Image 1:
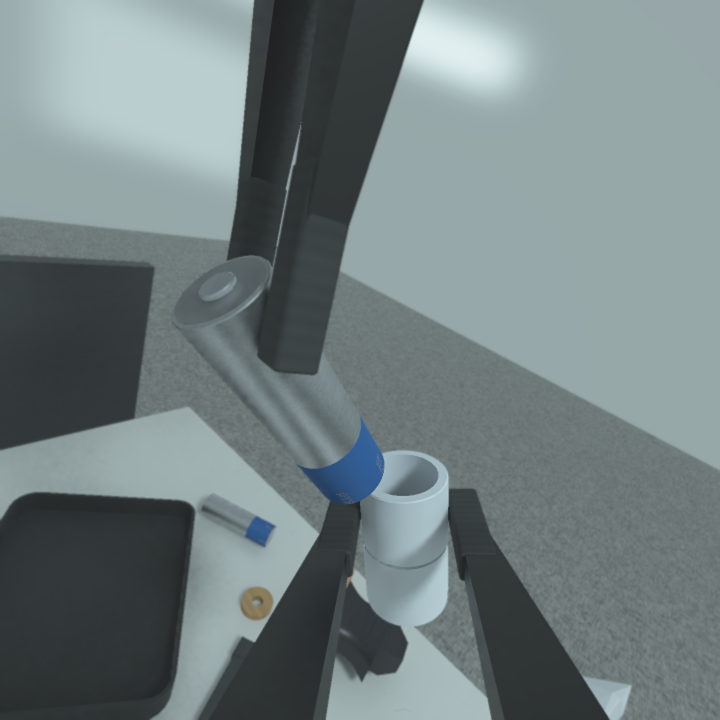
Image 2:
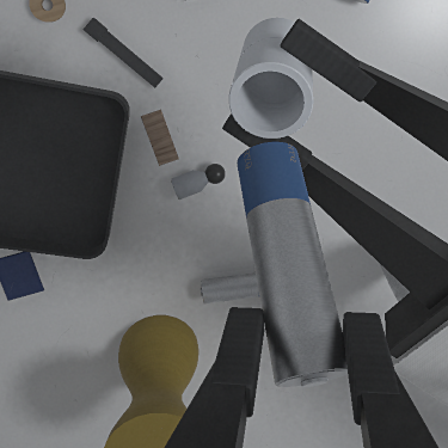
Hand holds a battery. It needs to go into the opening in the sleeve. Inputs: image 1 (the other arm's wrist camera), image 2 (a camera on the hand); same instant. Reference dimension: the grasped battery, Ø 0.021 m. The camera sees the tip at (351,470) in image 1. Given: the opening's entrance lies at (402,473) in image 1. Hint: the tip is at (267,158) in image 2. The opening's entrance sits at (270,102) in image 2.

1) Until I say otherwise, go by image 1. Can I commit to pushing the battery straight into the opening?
Not yet. Swing the battery's back end 16 degrees right and 26 degrees to the far side, pivoting on its tip. Shift the battery 15.7 mm right and 7.8 mm to the far side. Then push it straight in.

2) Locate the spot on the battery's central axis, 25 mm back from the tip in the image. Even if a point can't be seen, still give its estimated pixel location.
(317,423)

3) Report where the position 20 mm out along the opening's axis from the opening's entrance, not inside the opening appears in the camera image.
(400,417)

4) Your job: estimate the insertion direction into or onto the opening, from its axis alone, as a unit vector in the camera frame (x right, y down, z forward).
[0.06, 0.94, 0.33]

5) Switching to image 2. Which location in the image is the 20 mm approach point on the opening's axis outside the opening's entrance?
(266,131)

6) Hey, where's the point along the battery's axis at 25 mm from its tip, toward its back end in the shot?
(281,225)

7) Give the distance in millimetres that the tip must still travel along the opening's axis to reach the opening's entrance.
7.3 mm

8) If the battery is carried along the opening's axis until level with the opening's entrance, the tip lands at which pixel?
(268,147)

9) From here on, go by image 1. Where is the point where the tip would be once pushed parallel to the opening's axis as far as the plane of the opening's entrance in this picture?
(352,491)

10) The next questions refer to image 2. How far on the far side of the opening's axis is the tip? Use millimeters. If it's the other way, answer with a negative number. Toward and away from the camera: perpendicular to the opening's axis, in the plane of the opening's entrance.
17.5
